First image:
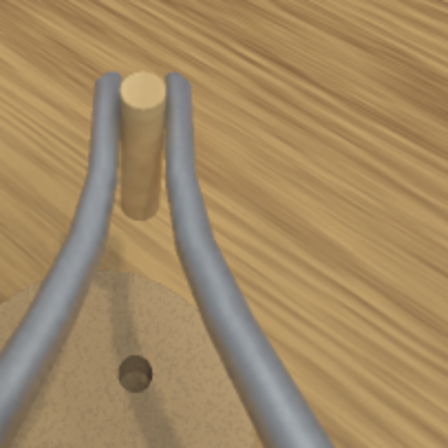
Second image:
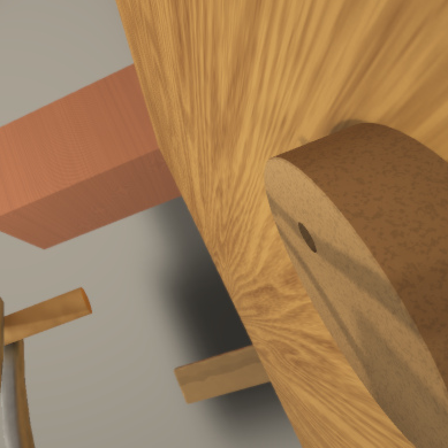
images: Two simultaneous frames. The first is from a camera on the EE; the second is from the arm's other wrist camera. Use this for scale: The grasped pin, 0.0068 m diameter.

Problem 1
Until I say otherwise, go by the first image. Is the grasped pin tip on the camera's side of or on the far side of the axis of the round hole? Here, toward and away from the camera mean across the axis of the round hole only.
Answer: far side
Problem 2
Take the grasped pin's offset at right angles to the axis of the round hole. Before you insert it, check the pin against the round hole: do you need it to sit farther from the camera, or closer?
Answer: Closer
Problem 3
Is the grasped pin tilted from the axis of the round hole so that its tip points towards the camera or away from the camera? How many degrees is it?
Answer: away, 2°
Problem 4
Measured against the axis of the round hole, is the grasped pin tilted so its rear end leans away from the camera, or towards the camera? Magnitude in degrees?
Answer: towards, 2°
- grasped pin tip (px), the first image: x=139, y=202
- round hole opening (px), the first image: x=135, y=373
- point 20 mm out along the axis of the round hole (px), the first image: x=135, y=320
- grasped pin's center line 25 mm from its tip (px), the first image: x=142, y=107
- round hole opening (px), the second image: x=307, y=237
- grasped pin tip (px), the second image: x=86, y=300
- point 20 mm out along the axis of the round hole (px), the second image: x=215, y=269
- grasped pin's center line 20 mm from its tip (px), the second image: x=14, y=326
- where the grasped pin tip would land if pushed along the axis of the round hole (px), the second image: x=298, y=225
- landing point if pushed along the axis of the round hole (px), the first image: x=138, y=354
